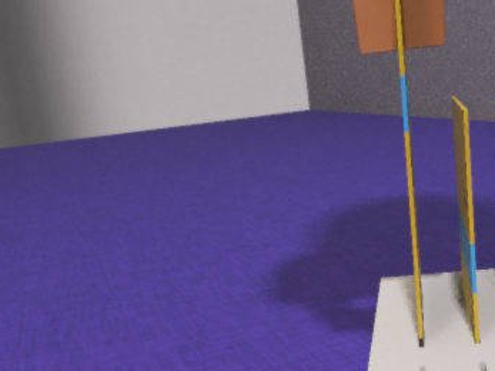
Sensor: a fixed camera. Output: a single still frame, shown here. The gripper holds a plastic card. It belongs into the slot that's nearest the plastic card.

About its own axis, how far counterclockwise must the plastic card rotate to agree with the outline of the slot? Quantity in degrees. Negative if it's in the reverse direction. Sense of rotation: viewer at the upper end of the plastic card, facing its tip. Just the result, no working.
0

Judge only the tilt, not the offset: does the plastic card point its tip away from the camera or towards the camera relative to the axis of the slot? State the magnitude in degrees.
0 deg
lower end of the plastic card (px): (420, 303)
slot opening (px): (420, 311)
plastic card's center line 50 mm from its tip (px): (406, 104)
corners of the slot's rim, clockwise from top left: (417, 284), (422, 283), (424, 345), (418, 346)
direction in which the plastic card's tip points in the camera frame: [0.10, 0.93, 0.34]
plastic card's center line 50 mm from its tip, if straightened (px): (405, 104)
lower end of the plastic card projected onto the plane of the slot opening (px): (420, 311)
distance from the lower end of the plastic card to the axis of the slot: 0.1 mm
